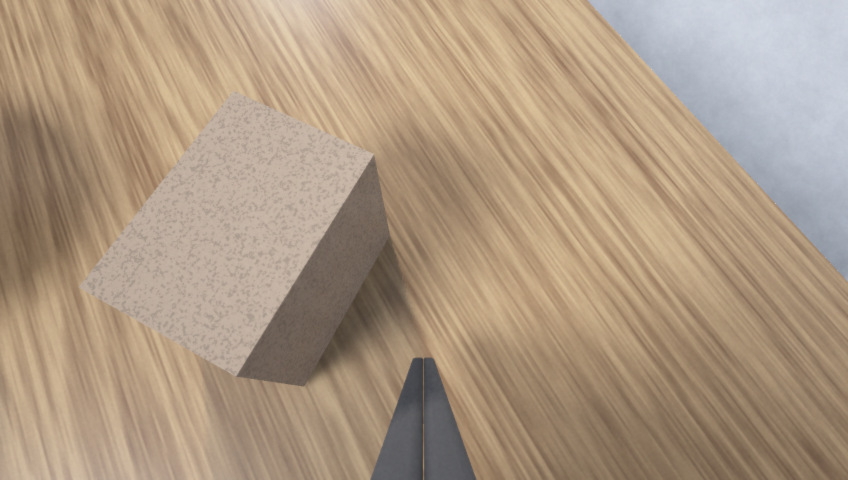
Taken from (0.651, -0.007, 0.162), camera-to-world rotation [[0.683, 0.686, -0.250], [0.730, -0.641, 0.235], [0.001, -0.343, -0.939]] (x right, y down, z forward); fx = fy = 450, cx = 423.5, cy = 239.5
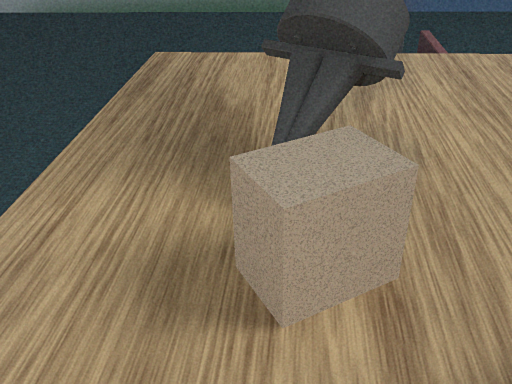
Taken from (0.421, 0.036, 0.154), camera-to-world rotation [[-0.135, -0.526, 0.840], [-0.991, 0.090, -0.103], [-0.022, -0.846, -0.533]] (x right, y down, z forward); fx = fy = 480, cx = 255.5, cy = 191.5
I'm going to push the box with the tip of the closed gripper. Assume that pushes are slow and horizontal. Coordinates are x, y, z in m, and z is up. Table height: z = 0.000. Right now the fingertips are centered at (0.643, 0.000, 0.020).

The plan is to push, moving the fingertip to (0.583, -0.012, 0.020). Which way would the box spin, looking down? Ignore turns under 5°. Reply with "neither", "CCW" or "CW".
neither

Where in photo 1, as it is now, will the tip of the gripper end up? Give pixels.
(273, 256)

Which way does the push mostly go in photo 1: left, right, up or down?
left

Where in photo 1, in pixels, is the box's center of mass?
(272, 254)
